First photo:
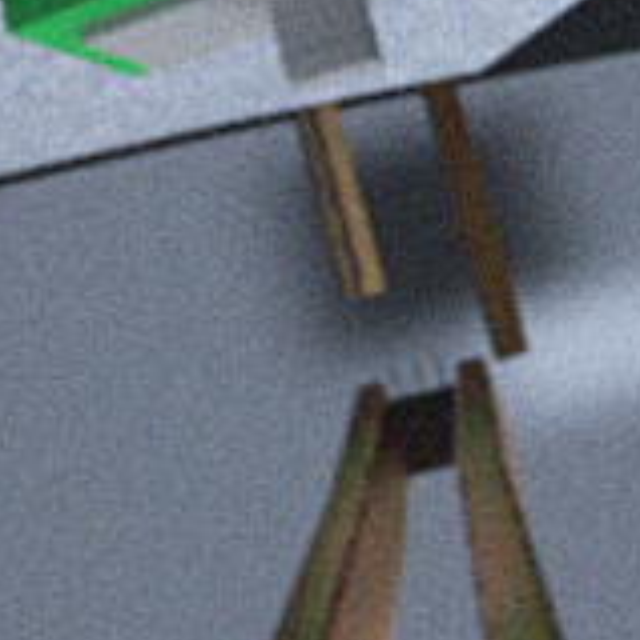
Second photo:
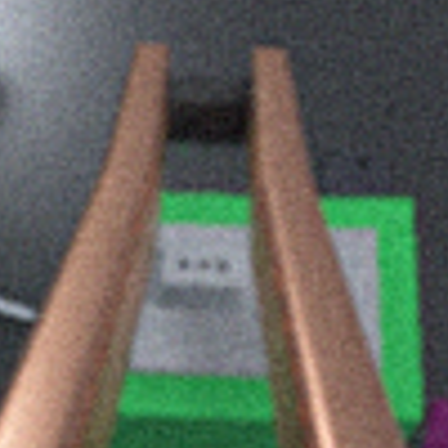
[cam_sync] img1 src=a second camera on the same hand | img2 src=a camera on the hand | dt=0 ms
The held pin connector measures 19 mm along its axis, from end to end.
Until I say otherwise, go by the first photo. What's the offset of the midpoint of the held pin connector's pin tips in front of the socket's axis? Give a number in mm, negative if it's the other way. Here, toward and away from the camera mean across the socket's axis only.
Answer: -0.1
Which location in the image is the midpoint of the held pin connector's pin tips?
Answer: (412, 352)
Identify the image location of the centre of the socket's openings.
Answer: (337, 77)
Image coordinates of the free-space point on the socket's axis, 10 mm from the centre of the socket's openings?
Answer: (353, 138)
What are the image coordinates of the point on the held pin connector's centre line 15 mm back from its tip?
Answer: (437, 444)
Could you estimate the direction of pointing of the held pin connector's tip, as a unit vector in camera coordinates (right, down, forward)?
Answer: [-0.26, -0.97, 0.02]
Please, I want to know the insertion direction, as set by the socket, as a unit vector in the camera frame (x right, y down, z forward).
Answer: [-0.26, -0.96, 0.02]
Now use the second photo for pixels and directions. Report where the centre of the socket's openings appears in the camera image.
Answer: (202, 265)
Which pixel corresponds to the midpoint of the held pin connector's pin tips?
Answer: (206, 152)
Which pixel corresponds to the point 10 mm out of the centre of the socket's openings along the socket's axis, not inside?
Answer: (203, 243)
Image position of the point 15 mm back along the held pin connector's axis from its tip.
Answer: (208, 101)
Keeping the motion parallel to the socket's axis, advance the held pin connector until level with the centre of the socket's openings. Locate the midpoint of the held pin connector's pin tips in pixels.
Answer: (202, 264)
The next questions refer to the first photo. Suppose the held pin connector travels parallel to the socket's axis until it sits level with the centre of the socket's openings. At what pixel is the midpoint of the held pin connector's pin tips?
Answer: (337, 77)
